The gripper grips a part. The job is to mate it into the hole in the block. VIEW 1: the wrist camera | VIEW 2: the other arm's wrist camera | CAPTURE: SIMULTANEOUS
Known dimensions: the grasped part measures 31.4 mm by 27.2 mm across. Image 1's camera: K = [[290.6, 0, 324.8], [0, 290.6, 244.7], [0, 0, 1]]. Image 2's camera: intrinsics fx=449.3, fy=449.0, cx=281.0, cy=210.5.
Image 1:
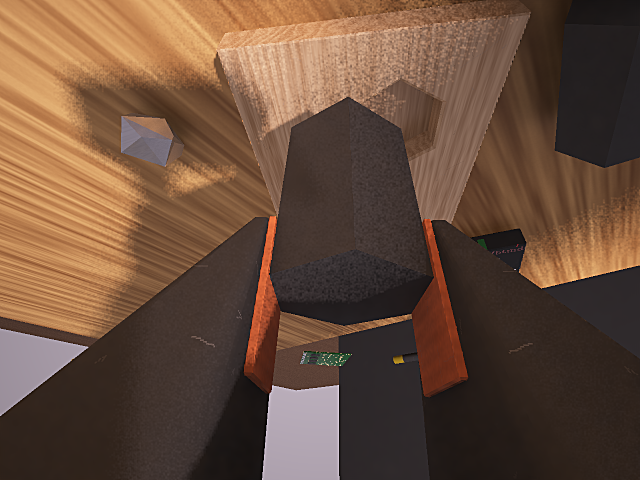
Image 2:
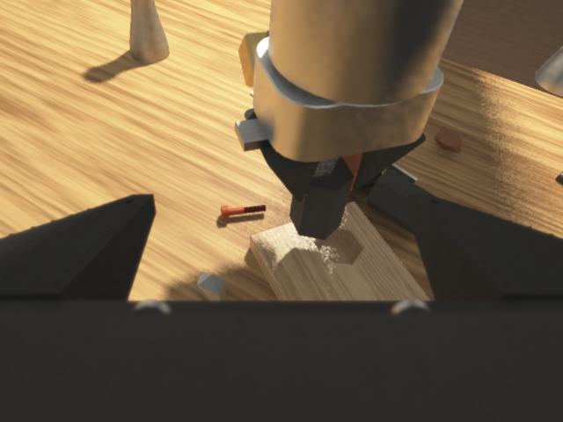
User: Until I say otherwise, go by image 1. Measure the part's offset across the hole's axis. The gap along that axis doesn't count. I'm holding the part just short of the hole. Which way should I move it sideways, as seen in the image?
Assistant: Right.
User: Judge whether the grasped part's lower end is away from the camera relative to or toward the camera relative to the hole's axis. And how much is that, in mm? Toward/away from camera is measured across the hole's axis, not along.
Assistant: toward, 11.1 mm
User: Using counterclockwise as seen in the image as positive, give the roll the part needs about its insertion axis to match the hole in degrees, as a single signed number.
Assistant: 6
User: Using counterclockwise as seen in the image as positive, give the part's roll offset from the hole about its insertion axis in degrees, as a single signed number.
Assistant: -6
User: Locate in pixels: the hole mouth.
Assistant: [395, 130]
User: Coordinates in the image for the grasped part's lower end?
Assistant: [344, 154]
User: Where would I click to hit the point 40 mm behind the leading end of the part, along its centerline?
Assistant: [347, 288]
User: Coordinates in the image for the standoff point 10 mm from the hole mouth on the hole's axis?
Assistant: [399, 149]
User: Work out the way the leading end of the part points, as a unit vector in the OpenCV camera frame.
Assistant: [0.02, -0.82, 0.58]
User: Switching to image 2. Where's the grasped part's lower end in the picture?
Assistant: [314, 220]
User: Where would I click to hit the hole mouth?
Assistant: [339, 244]
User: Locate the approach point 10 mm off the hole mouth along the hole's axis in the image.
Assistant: [342, 235]
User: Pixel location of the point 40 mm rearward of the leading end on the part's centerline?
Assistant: [324, 173]
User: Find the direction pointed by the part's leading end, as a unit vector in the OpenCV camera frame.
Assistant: [-0.08, 0.65, 0.75]
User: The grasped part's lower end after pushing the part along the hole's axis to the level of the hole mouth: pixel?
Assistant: [309, 242]
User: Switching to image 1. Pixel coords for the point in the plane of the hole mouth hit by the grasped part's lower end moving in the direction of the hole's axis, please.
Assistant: [343, 109]
